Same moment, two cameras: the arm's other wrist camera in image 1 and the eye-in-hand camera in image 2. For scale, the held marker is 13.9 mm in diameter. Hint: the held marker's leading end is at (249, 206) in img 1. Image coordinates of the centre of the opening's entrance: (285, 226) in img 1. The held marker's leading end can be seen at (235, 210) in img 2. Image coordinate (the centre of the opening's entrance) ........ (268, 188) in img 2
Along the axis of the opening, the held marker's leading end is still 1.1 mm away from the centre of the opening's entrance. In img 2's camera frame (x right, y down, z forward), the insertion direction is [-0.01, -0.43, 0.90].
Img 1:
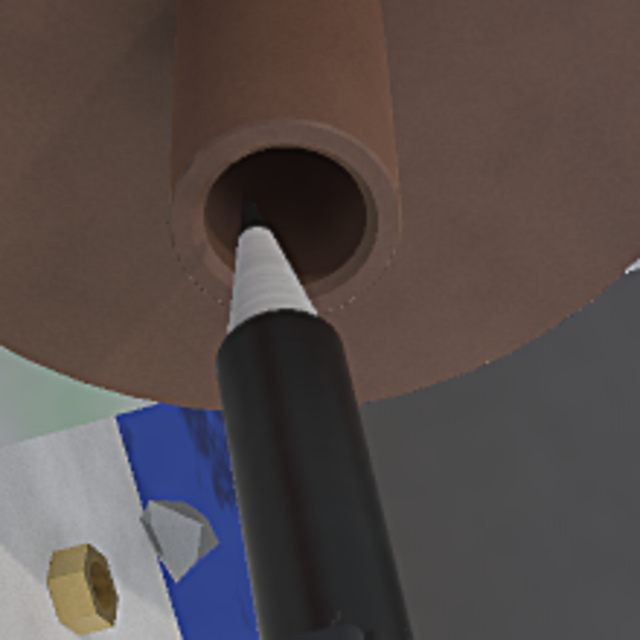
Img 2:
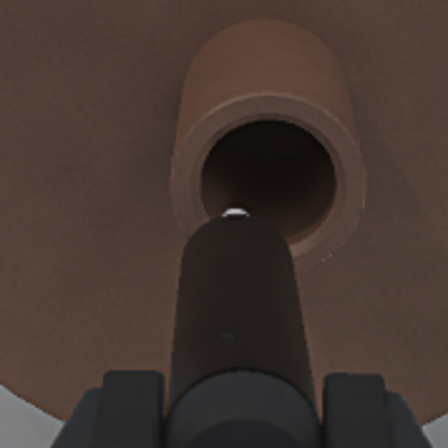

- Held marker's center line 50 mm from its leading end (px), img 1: (308, 500)
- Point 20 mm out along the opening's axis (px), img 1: (288, 335)
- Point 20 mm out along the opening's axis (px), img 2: (270, 242)
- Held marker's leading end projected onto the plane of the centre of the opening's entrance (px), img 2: (235, 207)
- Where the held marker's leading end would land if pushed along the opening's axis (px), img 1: (249, 201)
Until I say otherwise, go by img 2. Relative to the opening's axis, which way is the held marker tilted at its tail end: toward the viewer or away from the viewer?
Toward
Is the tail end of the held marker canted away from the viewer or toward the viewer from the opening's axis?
Toward
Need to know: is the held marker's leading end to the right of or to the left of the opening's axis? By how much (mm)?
Left, 4.7 mm
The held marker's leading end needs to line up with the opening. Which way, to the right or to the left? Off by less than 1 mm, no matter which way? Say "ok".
Right
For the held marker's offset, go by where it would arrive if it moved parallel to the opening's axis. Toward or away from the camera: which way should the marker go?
Toward the camera
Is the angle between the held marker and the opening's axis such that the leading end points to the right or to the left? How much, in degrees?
Left, 1 degree
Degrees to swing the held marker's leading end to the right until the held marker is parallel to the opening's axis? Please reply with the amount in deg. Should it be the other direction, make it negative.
1
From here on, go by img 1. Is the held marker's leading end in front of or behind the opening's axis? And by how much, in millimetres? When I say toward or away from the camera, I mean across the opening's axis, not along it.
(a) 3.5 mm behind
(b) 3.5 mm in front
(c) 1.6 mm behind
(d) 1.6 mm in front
b
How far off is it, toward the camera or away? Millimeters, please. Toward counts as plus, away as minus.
+3.5 mm
